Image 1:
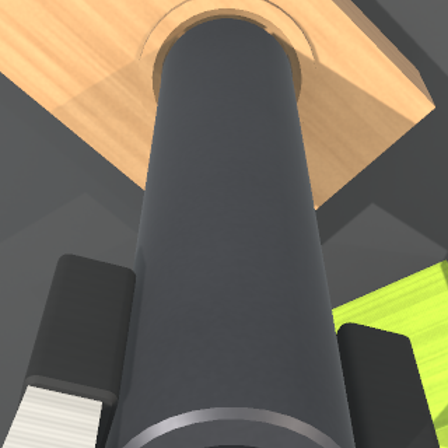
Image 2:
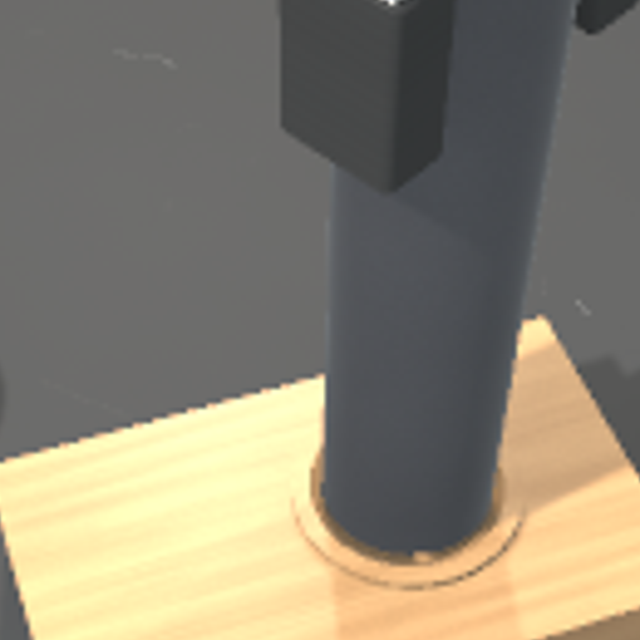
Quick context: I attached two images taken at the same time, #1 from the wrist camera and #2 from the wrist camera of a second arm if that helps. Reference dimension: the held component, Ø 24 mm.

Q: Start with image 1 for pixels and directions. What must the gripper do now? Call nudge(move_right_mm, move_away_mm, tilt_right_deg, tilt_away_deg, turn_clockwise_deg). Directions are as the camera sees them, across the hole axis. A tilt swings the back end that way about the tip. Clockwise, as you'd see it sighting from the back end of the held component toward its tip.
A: nudge(0.0, 0.0, 0, 0, 0)
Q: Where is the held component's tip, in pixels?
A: (226, 82)
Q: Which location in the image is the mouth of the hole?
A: (226, 82)
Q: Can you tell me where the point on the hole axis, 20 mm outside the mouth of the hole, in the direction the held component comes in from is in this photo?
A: (227, 126)
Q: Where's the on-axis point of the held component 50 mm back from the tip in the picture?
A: (228, 216)
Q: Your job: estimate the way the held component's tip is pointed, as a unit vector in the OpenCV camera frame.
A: [0.00, -0.54, 0.84]
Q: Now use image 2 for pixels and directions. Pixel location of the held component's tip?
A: (407, 483)
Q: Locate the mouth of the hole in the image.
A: (407, 484)
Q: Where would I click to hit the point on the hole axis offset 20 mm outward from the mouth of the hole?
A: (415, 394)
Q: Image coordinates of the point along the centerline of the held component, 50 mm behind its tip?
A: (432, 231)
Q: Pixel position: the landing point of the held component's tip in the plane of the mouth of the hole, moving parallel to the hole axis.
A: (407, 484)
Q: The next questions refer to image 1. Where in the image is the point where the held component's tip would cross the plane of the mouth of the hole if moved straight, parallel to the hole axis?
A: (226, 82)
